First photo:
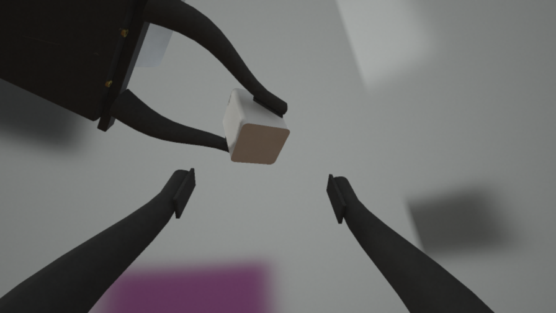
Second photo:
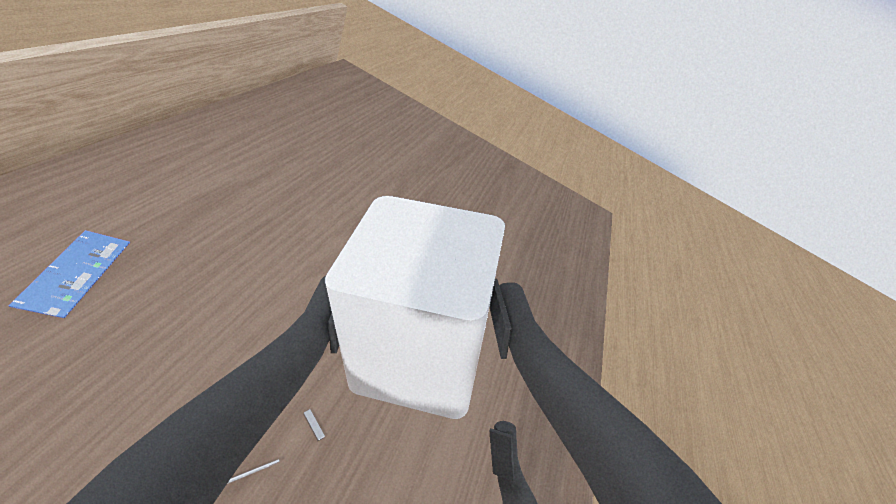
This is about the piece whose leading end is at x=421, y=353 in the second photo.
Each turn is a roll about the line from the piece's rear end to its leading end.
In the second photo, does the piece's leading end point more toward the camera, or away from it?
away
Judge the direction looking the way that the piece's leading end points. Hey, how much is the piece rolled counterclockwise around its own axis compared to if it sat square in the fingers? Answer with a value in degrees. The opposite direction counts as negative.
-13.9
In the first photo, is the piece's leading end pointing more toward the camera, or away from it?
toward
